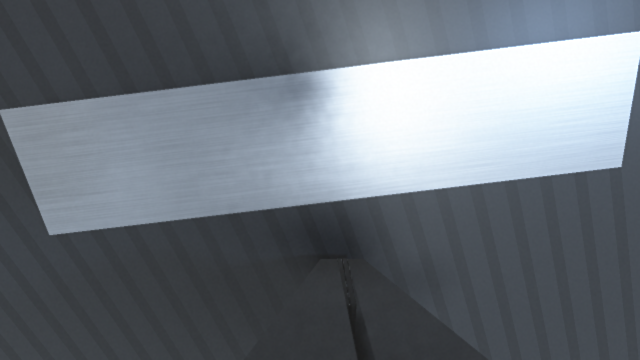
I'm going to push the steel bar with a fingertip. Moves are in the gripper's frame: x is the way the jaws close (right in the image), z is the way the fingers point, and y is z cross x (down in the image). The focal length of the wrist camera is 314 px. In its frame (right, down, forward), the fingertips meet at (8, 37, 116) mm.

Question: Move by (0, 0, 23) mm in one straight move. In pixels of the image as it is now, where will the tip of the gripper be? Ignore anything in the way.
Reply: (336, 248)

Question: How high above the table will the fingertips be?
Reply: -18 mm

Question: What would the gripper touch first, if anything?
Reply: The table
